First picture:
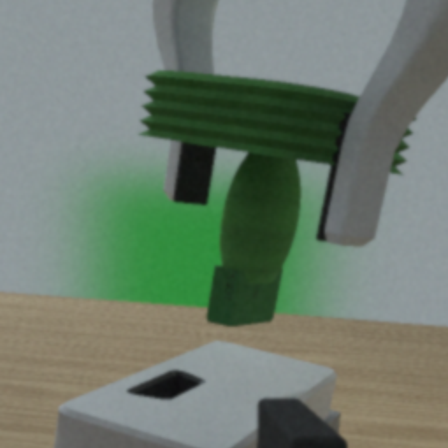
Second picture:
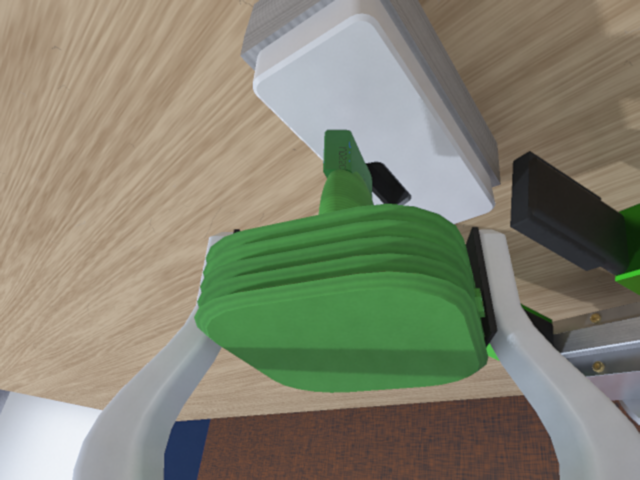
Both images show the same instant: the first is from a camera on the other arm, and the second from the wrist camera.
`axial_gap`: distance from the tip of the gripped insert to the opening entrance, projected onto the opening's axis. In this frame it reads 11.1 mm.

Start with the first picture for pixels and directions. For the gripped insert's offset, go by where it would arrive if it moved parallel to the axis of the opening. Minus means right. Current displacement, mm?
-13.3 mm
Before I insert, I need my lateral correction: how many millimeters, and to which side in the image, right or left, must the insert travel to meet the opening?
13.3 mm, left
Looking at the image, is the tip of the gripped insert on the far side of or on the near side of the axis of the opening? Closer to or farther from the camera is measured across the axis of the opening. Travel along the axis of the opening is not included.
Far side
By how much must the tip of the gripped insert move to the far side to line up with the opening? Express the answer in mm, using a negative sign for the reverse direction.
-22.9
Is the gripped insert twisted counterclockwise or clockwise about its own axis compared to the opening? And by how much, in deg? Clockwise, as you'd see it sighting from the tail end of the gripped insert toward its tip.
Clockwise, 14°
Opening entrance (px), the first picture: (169, 384)
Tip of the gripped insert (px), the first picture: (242, 321)
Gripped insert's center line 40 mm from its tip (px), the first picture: (275, 139)
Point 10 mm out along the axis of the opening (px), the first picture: (177, 338)
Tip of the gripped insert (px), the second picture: (350, 156)
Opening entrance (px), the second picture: (384, 185)
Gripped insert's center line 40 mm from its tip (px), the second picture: (351, 306)
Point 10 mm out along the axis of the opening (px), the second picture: (386, 212)
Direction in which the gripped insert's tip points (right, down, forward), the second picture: [0.03, -0.84, 0.55]
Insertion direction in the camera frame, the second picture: [0.03, -0.84, 0.55]
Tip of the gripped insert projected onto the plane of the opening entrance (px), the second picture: (350, 125)
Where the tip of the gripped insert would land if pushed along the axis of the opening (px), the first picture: (234, 367)
